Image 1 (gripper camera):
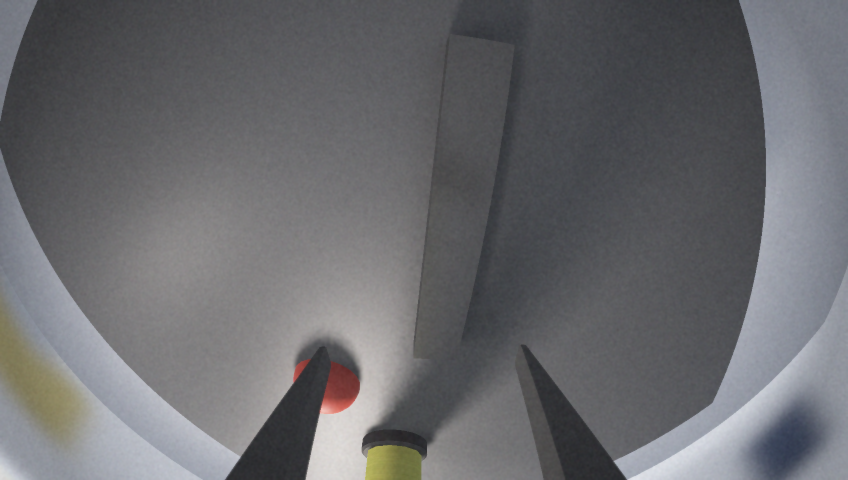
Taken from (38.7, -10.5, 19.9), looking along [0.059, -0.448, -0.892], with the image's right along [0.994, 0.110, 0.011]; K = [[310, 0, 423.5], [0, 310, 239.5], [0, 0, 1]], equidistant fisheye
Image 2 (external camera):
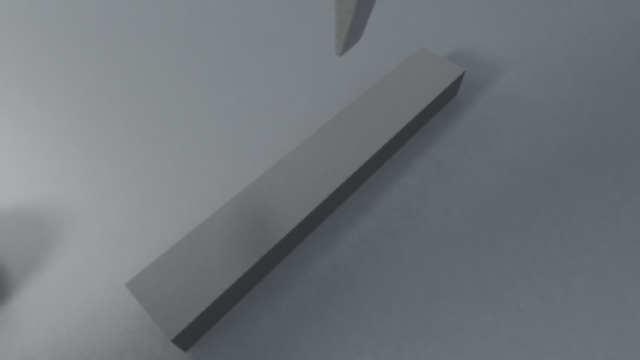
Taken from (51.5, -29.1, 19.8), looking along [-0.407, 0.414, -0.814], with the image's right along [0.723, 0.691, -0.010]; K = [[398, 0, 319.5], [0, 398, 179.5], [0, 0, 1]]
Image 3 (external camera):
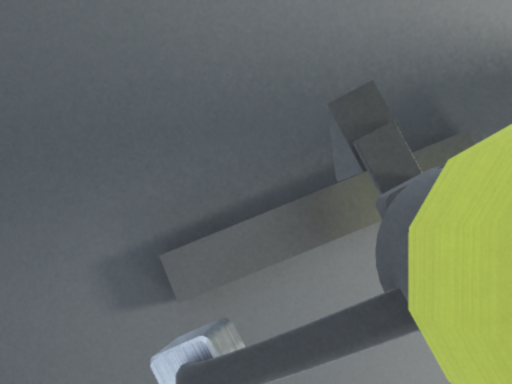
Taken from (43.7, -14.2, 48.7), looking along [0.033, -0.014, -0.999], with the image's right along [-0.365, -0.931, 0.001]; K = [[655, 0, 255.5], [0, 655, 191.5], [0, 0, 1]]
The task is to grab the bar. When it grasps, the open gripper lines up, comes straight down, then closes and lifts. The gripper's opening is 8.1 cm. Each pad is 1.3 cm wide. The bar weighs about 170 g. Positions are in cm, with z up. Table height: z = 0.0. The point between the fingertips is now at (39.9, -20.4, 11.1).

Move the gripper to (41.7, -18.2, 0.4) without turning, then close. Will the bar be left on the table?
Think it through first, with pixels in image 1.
Open fingertips: (391, 215) and (508, 215)
Their height above the table: 0.4 cm
Way in: clear.
The fingers overlap it by 1.8 cm from their tips.
Width at the pads: 3.7 cm
Once gripped, the pads press on it about 5° from head-on.
Weight: about 170 g
Center of mass: (454, 225), 0.5 cm horizontally from the middle of where it's gripped
The pads can hold that.
Answer: No.
